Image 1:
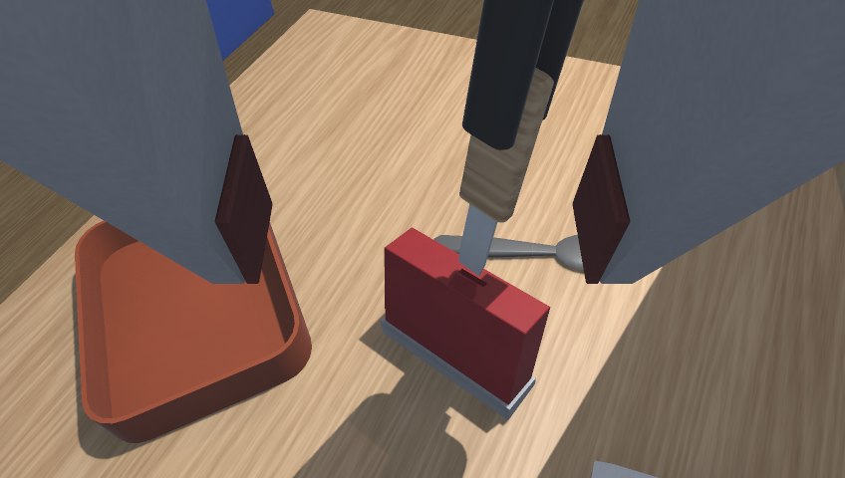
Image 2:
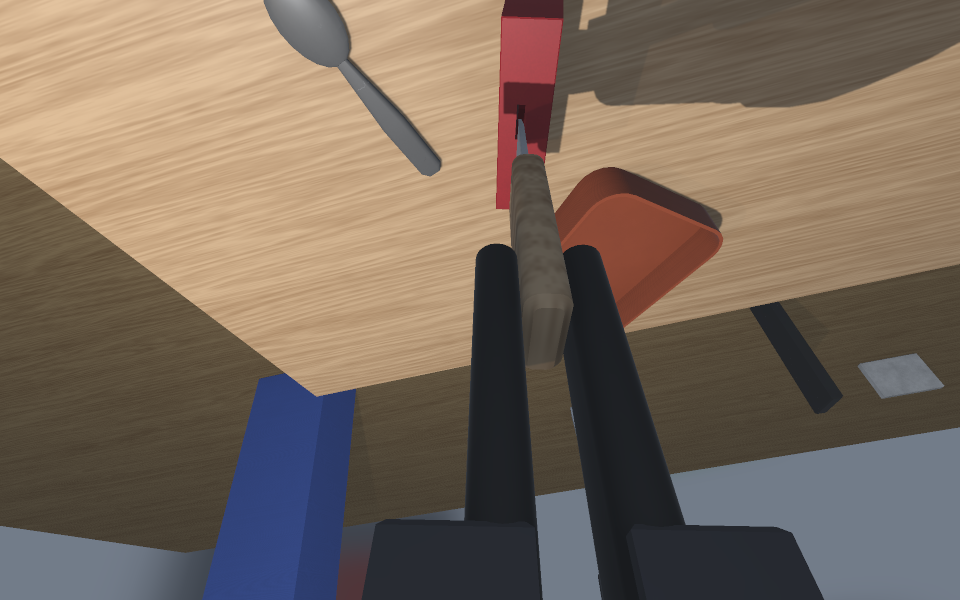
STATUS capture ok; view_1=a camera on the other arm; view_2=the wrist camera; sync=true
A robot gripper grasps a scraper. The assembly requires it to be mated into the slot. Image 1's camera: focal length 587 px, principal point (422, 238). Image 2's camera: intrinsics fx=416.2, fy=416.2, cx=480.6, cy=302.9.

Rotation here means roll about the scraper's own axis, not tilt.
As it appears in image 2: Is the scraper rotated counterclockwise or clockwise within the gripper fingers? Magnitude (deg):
0°

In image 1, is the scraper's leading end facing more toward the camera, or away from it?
Away
